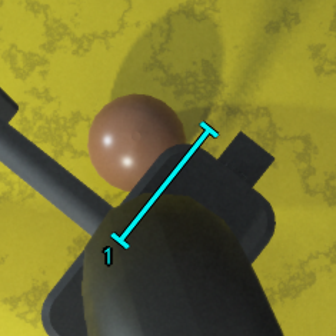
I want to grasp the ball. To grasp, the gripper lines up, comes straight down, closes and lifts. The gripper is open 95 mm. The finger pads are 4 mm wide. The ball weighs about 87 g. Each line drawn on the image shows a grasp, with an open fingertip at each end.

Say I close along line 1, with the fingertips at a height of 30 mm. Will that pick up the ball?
No.
